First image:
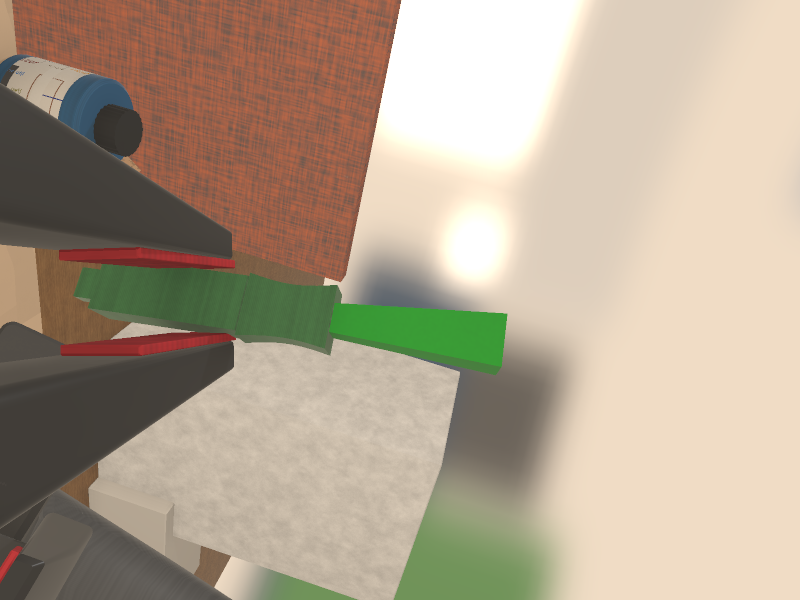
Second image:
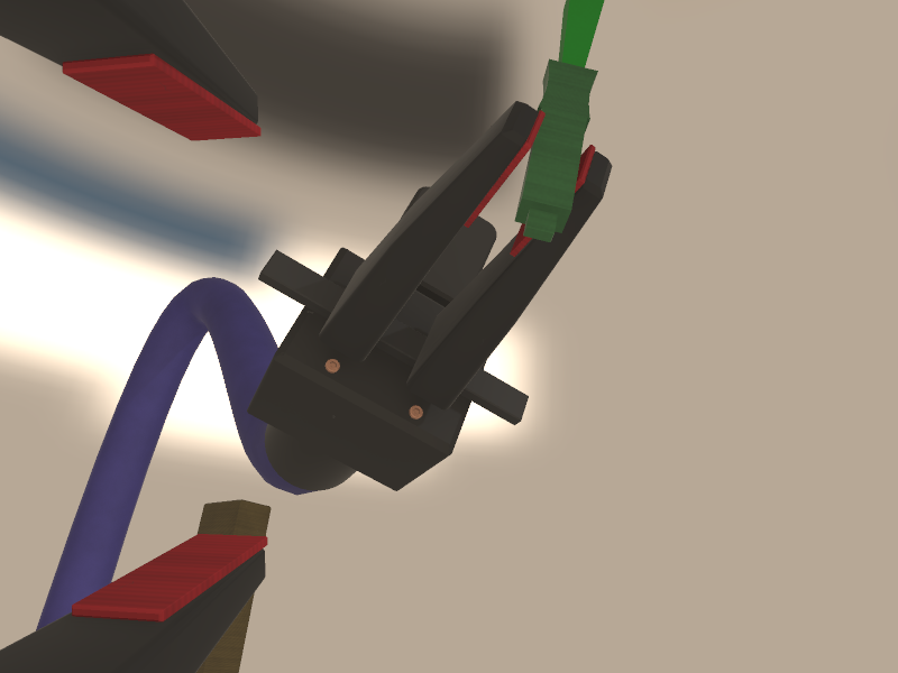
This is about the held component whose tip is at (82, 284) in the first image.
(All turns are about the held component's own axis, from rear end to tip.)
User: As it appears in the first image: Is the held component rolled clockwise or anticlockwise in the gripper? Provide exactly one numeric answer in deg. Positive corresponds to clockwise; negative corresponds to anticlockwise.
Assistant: +17

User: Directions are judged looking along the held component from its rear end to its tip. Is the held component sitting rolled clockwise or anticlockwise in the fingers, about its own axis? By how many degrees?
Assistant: 17° clockwise

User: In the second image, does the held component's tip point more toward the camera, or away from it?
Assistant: Toward

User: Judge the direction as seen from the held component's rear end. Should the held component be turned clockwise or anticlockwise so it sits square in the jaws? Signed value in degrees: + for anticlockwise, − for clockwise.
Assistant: +17
